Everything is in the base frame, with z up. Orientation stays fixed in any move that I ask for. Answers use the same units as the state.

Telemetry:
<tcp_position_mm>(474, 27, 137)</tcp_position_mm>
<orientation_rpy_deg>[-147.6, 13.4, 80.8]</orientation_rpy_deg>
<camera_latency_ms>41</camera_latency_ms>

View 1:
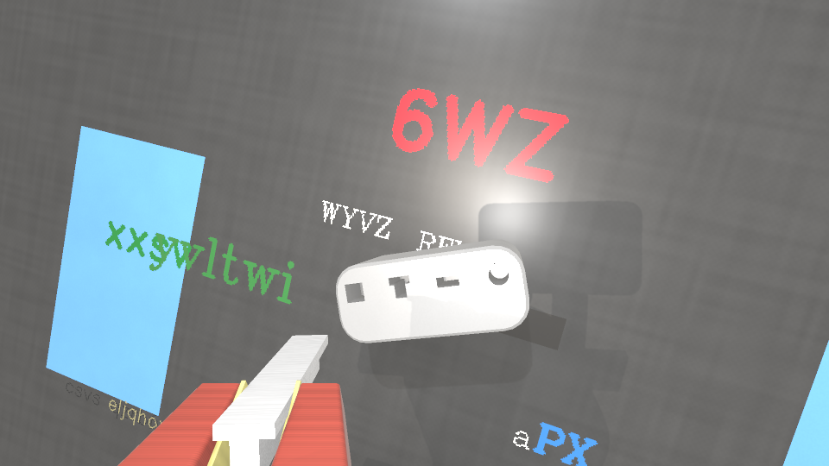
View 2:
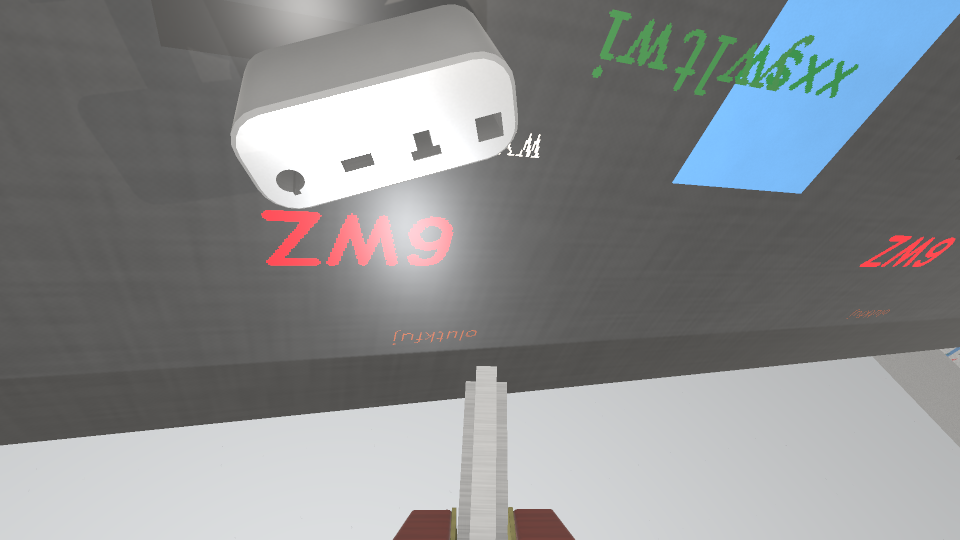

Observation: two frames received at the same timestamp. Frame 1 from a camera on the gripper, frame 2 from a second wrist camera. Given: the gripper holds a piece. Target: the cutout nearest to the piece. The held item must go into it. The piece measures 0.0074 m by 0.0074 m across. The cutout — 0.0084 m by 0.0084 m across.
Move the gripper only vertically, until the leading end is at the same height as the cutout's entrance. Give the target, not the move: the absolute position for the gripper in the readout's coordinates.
(474, 27, 61)
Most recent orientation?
[-147.6, 13.4, 80.8]
